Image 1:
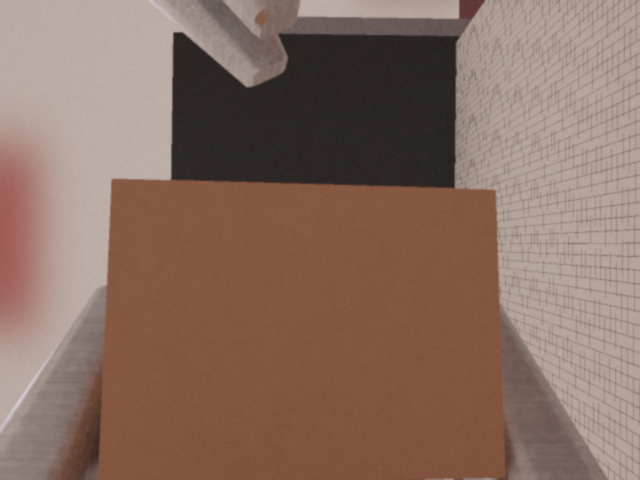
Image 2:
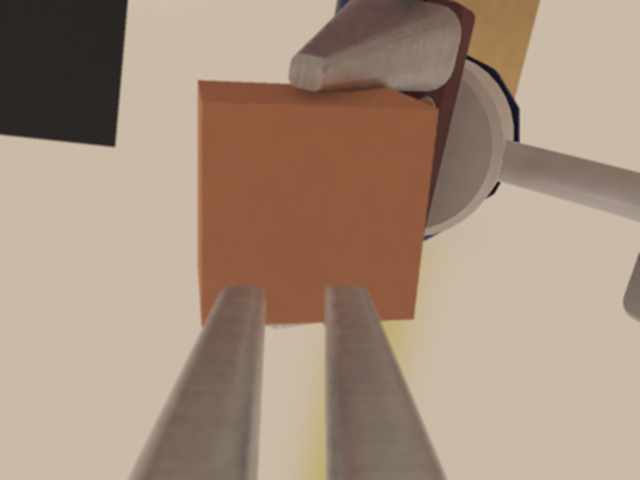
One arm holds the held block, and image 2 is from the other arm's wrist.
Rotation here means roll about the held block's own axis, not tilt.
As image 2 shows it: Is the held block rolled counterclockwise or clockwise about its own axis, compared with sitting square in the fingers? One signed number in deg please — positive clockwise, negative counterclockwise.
-7
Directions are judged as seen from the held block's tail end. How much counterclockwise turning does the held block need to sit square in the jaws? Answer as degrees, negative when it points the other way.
7
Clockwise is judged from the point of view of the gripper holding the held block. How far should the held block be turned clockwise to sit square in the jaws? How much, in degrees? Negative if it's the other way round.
-7
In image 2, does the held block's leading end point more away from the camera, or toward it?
Toward
